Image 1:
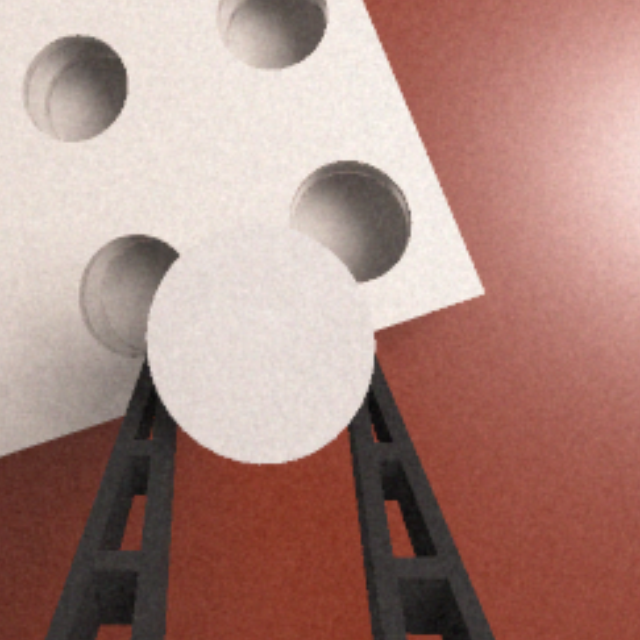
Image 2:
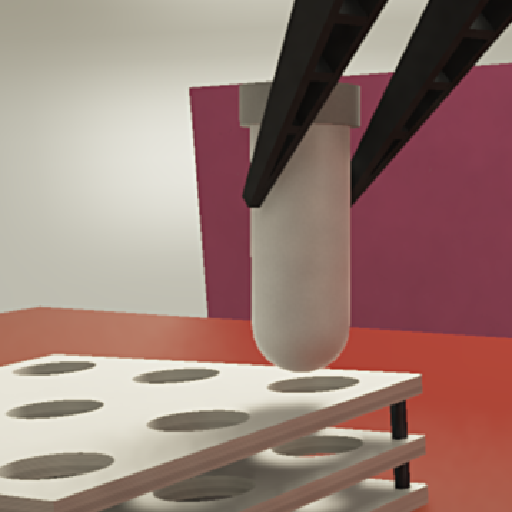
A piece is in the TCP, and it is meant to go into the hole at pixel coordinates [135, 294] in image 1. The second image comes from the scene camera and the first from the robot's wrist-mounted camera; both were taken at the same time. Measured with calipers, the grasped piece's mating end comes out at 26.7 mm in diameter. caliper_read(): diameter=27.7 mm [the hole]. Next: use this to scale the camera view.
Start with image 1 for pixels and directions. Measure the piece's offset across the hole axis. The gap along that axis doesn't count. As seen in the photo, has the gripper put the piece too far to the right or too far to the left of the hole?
It has put it too far to the right.
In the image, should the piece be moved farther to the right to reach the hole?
No
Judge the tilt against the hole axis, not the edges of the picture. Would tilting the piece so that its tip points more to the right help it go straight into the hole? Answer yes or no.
yes
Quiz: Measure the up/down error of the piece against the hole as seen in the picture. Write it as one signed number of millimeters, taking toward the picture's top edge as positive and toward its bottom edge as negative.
-7.1 mm
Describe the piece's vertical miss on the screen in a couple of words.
Too far down
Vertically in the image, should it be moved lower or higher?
Higher
